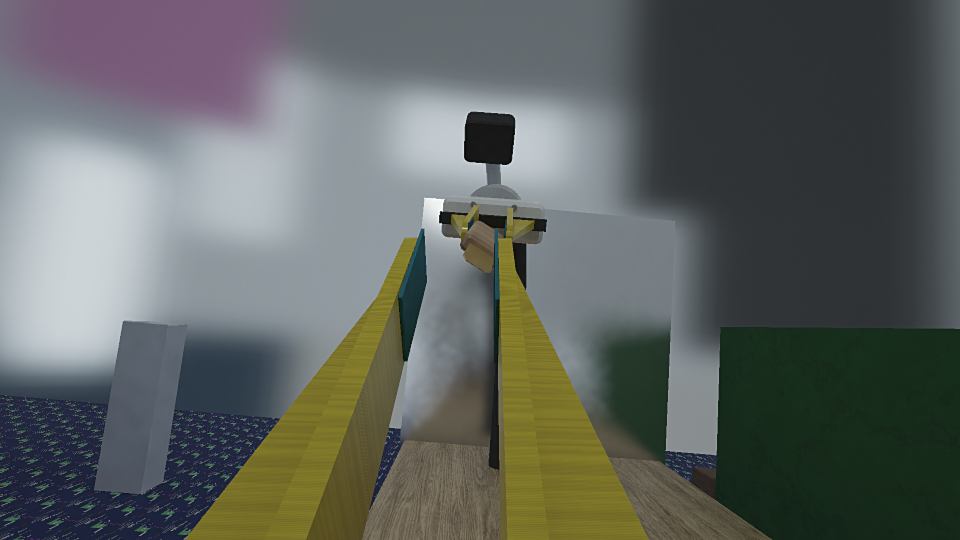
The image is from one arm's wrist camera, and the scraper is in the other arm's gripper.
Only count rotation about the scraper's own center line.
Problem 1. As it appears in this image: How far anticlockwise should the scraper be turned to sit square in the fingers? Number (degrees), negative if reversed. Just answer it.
+28
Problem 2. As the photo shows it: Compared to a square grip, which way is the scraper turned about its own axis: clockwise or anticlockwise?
clockwise
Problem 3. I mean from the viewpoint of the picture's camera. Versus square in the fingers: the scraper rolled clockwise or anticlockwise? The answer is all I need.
clockwise
